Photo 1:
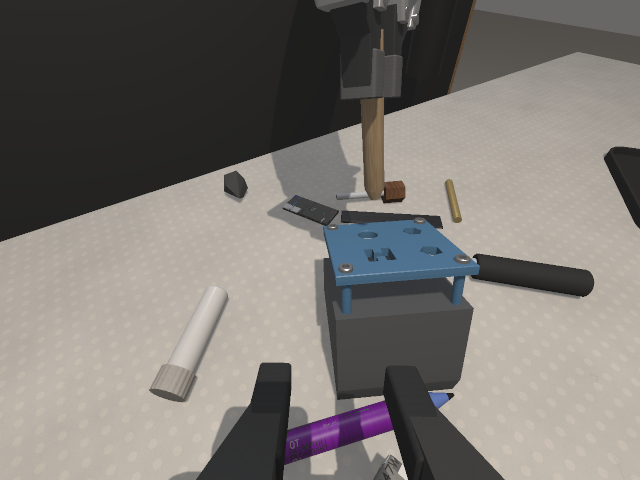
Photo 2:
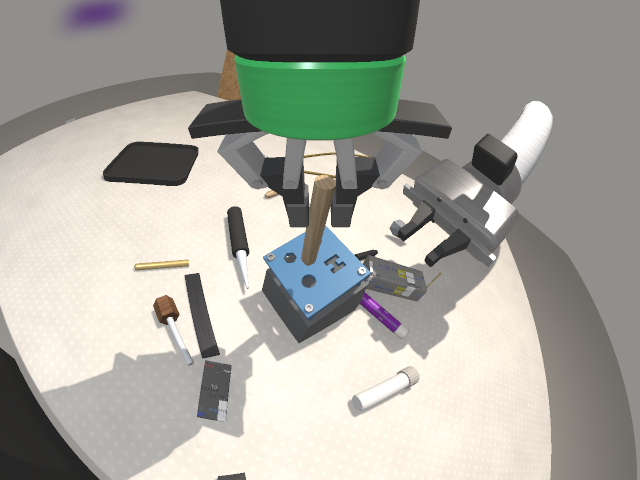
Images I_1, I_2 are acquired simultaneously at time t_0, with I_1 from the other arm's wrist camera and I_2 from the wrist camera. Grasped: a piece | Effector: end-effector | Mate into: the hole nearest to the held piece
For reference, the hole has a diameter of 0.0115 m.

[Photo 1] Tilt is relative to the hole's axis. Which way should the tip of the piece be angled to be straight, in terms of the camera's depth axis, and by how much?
Toward the camera, 8°
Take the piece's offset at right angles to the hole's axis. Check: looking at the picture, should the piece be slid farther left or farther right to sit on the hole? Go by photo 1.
Farther left
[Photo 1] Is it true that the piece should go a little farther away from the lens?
Yes
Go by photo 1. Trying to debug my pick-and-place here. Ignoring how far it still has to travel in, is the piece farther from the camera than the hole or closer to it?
Closer
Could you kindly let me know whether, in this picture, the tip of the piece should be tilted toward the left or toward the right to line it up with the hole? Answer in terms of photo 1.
The tip should be tilted toward the left.
